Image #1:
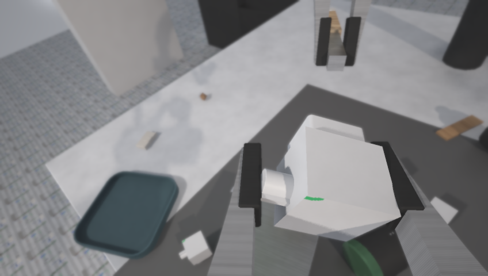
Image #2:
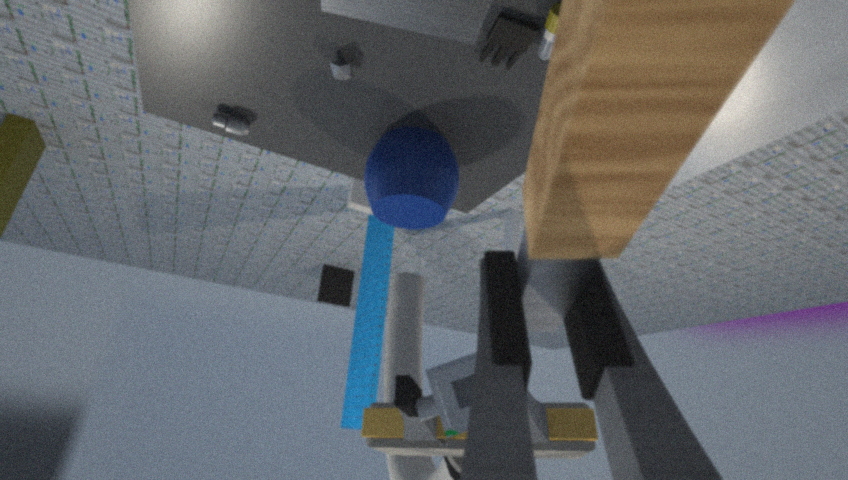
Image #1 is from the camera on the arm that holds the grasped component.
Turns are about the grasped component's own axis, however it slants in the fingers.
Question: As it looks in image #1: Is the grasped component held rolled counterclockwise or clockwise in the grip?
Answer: Clockwise
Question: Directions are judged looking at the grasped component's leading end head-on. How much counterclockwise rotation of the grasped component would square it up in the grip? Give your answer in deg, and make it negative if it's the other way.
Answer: -18
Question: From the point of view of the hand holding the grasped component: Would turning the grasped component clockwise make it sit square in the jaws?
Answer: No
